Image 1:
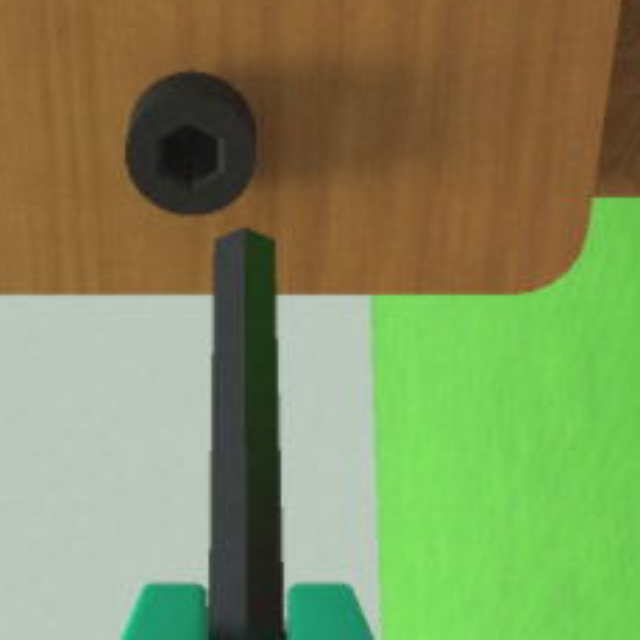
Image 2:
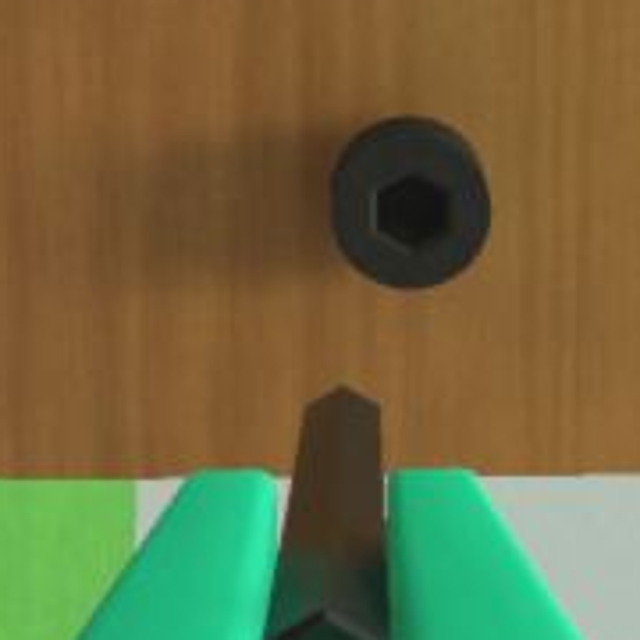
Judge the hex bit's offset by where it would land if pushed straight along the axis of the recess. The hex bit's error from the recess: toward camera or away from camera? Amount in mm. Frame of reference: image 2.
Away from camera, 7.4 mm.
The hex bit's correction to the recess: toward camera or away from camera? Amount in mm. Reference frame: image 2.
Toward camera, 7.4 mm.
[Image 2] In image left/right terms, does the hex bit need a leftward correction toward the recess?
No
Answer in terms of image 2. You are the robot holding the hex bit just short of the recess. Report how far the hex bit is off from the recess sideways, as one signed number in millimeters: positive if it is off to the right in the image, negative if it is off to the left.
-8.2 mm
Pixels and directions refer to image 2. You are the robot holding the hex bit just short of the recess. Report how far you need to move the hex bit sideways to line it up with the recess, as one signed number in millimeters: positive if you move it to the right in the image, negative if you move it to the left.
+8.2 mm
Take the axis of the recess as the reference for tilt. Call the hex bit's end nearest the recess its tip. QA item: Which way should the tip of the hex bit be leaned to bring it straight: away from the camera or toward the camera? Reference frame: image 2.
The tip should be leaned 14° toward the camera.
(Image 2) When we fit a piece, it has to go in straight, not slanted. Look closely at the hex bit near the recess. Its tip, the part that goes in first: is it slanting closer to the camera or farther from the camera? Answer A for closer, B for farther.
B
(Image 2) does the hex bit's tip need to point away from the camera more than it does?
no
